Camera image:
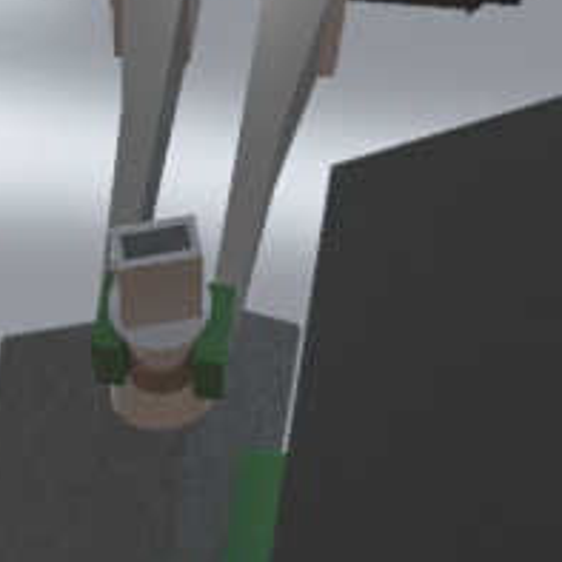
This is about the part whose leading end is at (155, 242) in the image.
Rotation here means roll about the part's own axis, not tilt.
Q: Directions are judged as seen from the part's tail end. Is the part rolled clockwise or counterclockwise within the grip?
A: Clockwise
